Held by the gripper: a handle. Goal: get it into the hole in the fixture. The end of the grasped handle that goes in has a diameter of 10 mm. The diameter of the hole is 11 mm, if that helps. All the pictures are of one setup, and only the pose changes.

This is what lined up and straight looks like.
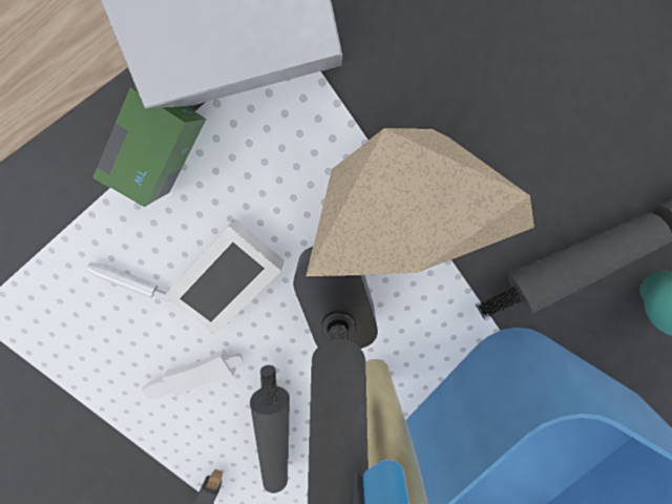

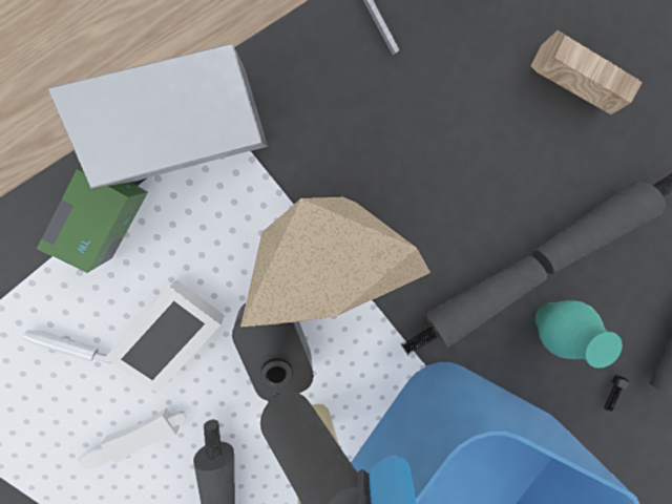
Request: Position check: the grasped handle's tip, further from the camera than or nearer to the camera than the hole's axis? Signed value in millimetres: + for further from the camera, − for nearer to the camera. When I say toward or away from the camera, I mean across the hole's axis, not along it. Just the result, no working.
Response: +3.3
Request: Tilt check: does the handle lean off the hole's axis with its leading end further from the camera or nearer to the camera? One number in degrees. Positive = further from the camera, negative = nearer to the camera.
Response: +16
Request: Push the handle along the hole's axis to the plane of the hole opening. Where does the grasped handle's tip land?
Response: [277, 380]
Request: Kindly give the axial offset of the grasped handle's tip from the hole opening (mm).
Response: 19.8

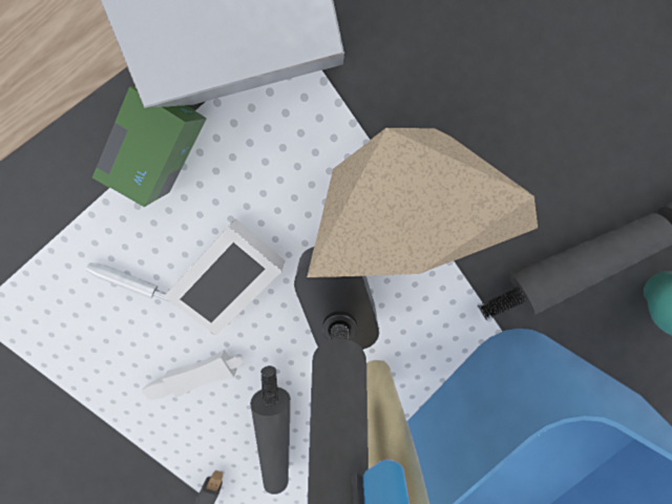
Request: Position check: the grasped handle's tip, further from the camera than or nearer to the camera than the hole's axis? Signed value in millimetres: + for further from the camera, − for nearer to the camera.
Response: -0.1
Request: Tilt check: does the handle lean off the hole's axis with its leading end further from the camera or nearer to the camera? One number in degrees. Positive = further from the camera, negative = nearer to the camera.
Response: 0
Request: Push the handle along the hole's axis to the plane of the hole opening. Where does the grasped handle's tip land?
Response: [339, 330]
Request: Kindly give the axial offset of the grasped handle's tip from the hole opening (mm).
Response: 1.6

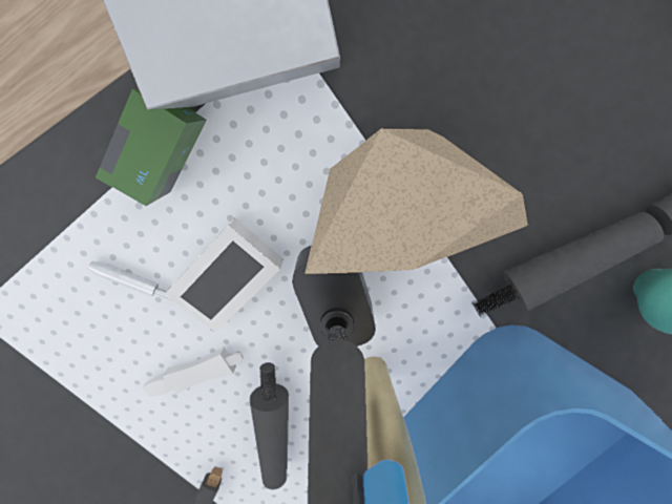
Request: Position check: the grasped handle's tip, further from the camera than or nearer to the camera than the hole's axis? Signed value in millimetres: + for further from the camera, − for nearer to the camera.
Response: 0.0
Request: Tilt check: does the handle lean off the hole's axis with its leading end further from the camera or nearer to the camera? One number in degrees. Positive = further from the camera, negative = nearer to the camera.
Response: 0
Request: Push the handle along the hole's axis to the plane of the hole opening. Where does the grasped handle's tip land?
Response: [337, 326]
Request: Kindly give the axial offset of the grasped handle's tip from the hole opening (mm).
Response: 6.5

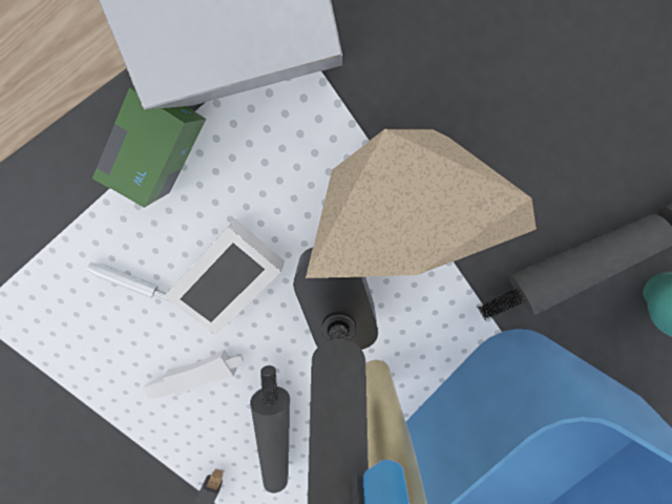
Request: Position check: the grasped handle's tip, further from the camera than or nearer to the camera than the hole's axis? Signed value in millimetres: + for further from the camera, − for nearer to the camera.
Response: -0.2
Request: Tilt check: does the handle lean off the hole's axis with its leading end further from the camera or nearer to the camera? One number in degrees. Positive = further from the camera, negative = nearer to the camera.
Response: 0
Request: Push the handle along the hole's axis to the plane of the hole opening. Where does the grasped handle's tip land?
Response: [338, 330]
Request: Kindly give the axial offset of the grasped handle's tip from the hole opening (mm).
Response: 2.1

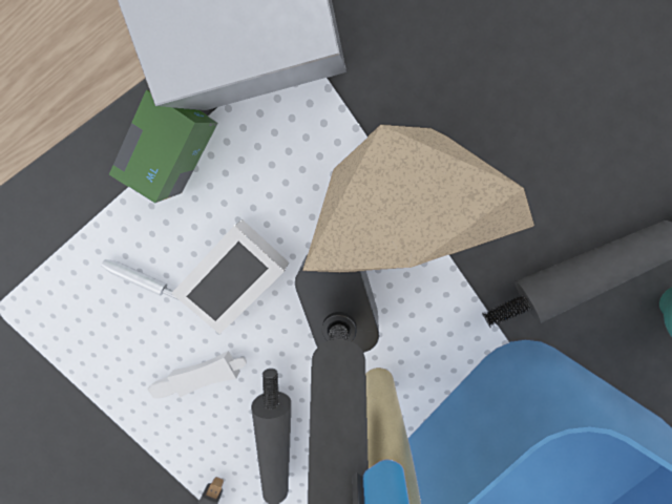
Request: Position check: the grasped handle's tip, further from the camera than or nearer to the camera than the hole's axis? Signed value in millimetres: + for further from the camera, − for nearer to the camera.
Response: -0.1
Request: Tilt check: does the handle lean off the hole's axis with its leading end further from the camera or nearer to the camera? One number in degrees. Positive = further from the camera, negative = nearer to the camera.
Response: -3
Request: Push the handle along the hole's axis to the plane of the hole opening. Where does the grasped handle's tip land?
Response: [338, 330]
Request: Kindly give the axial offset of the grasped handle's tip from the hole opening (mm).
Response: 1.7

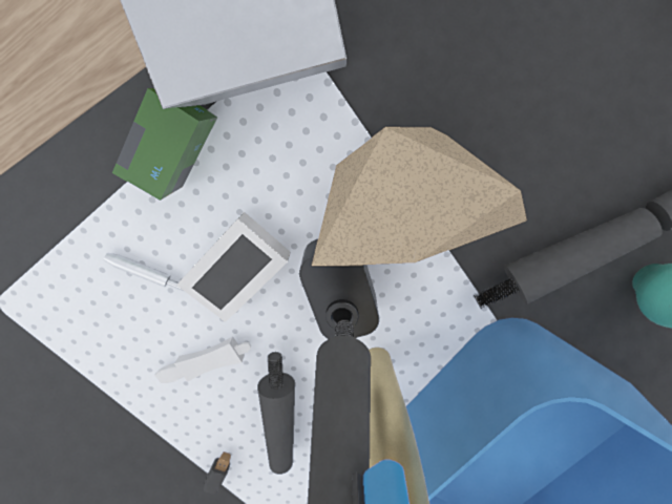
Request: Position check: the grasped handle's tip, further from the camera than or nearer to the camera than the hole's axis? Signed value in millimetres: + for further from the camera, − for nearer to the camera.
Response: -3.3
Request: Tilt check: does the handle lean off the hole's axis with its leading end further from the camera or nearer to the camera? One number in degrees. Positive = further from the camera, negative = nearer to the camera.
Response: -1
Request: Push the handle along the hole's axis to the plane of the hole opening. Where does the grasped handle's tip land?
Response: [344, 312]
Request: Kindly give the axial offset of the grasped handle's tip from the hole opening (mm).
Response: 15.1

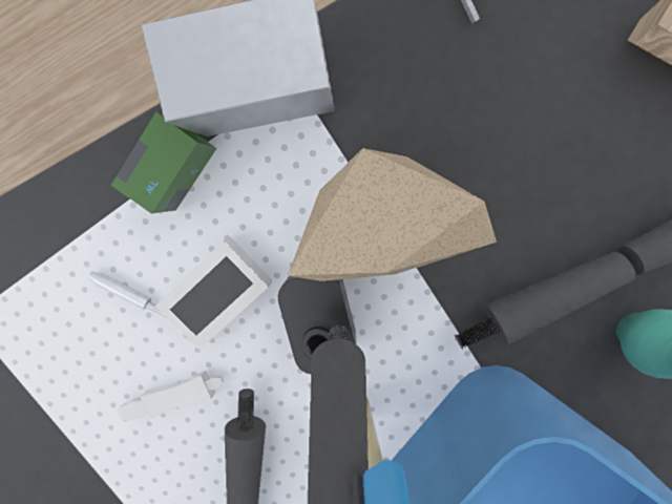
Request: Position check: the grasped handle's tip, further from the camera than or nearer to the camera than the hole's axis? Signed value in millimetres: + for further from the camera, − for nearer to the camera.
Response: -11.6
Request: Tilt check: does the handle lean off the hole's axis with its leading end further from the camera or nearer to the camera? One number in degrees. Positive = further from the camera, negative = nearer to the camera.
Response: -12
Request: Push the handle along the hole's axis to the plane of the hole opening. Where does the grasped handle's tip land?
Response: [339, 328]
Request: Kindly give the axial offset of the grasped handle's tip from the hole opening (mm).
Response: 6.3
